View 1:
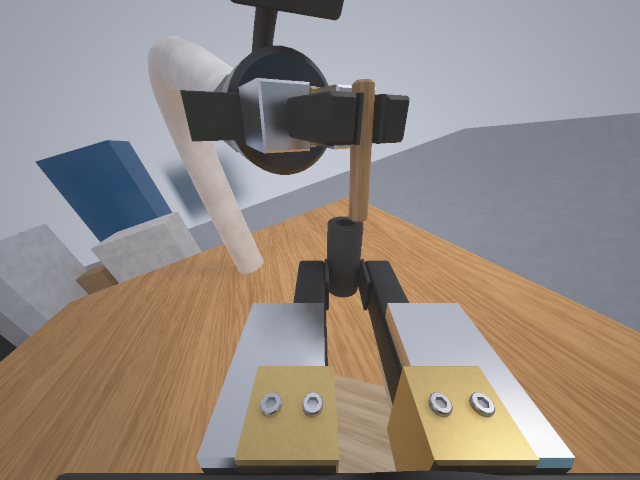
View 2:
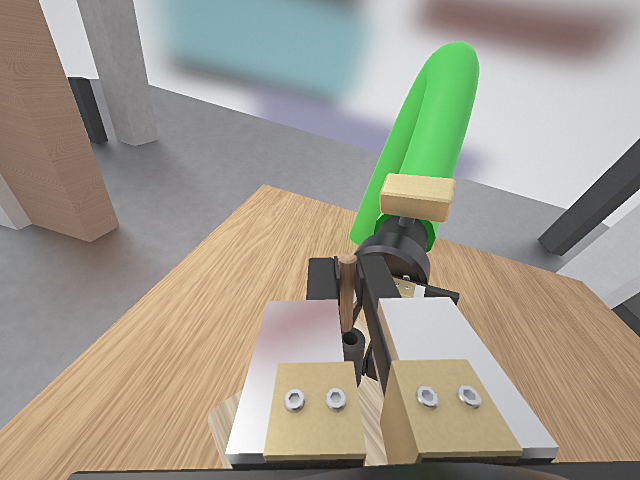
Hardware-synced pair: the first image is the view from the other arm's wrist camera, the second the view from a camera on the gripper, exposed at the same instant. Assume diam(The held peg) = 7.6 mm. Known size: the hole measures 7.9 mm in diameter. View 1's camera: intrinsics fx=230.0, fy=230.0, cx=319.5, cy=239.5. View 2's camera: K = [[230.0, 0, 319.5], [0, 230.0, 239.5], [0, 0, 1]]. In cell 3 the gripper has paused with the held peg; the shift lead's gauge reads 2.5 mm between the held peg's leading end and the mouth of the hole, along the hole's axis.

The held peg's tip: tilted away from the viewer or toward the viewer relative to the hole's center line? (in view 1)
Toward
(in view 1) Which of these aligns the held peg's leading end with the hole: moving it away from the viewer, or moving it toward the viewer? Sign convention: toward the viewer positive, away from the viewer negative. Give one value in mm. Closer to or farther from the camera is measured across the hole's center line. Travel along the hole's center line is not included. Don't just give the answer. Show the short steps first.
View 1: tip at (358, 220), hole at (345, 222)
View 2: tip at (344, 326), hole at (350, 338)
Let g be the gap along the axis, d the offset away from view 1's camera, and s the offset to the right in view 1
s ≈ 5.1 mm
In view 1 it looks 1.2 mm out along the axis: 0.92 g + 0.38 d - 0.01 s = 1.2
In view 2 it looks 5.4 mm out along the axis: 0.61 g - 0.71 d + 0.35 s = 5.4
Solving: g = 2.6 mm, d = -2.9 mm
Answer: -2.9
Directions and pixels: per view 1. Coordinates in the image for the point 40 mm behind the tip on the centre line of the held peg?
(362, 107)
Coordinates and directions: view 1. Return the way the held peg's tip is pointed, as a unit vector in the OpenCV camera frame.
[0.03, 0.92, 0.38]
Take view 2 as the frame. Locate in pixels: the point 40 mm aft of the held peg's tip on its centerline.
(346, 269)
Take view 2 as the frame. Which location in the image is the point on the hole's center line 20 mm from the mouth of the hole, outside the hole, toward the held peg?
(352, 310)
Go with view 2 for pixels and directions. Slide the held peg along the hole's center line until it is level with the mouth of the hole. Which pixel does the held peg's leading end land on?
(344, 329)
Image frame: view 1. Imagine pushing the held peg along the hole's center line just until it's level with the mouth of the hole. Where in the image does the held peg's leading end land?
(357, 226)
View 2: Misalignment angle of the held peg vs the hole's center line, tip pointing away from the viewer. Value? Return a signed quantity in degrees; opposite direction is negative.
5
